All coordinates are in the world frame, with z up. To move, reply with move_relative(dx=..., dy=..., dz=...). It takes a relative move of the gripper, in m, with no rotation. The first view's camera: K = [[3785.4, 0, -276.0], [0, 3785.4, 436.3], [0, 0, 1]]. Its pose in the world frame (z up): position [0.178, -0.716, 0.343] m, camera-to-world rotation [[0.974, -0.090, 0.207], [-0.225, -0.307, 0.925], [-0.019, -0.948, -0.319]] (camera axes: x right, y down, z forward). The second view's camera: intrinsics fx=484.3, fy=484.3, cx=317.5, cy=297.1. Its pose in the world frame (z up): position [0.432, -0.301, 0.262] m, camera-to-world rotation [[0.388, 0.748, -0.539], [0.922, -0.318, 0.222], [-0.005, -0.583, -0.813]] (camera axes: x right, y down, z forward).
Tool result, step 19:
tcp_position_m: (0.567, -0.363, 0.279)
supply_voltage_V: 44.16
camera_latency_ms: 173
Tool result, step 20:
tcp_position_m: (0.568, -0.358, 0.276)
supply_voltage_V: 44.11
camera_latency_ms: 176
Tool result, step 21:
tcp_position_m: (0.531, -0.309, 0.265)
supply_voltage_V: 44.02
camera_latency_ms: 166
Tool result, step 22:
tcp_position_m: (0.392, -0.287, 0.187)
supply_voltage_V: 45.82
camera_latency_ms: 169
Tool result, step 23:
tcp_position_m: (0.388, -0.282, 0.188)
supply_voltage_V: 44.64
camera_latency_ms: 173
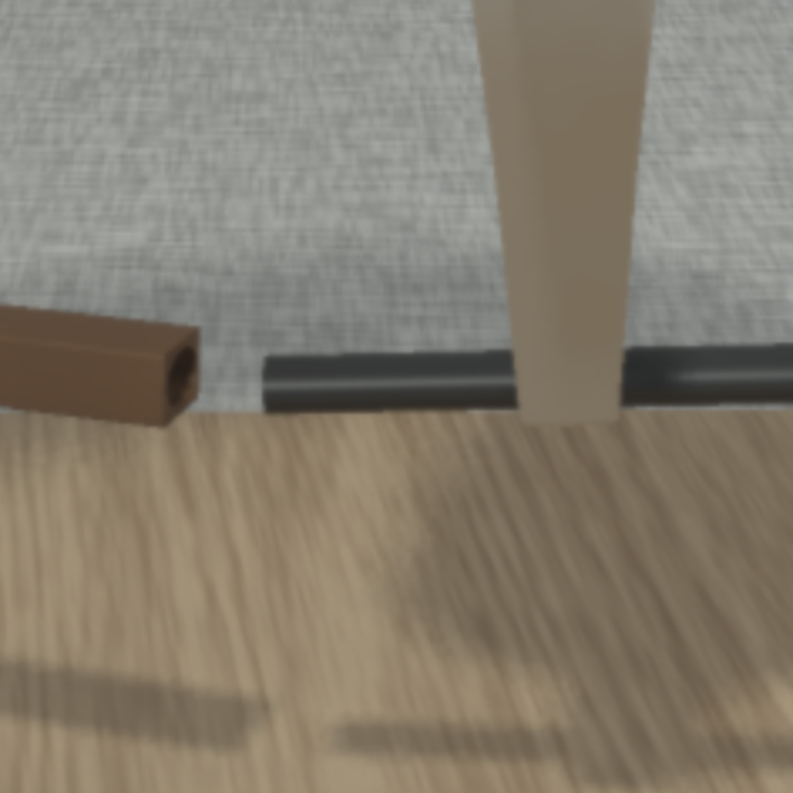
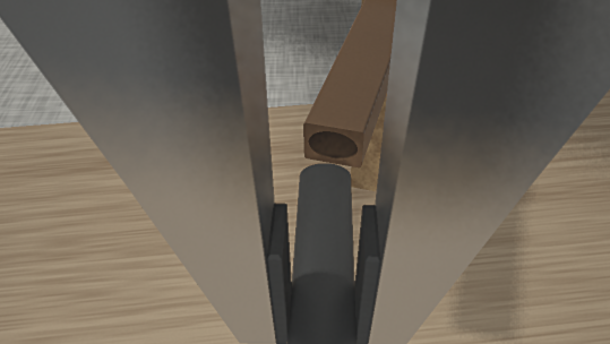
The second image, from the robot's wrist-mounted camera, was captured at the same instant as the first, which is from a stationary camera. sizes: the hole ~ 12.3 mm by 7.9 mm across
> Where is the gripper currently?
(0.388, -0.282, 0.188)

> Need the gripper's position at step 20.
(0.568, -0.358, 0.276)
